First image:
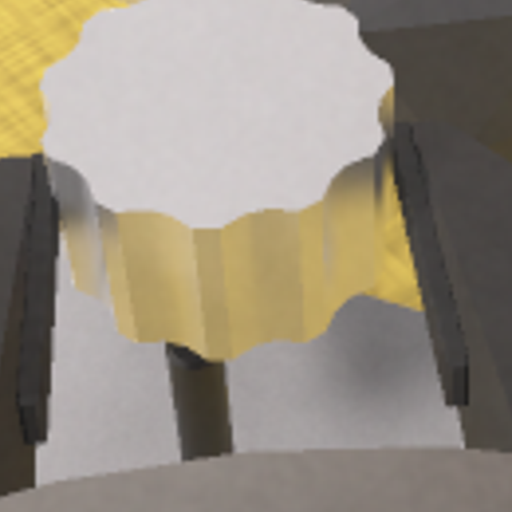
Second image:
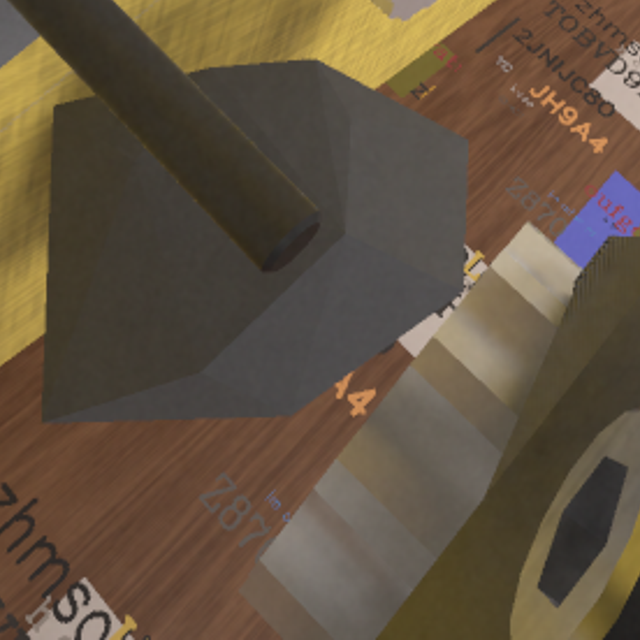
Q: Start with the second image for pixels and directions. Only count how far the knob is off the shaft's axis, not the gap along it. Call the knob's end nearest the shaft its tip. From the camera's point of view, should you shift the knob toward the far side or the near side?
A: The near side

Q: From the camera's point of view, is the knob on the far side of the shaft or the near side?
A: The far side

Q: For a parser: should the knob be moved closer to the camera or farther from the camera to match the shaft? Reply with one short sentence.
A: It should be moved closer to the camera.

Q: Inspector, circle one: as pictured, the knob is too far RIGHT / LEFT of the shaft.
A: Left

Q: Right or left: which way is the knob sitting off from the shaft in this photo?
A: left

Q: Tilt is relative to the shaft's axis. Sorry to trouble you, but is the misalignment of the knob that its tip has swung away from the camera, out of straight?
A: No

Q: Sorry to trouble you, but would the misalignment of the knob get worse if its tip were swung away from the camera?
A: No

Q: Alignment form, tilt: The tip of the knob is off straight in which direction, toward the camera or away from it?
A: The tip is off straight by 3° toward the camera.

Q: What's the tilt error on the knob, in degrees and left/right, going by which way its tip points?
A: 2° left

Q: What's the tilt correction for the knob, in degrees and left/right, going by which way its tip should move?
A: 2° right
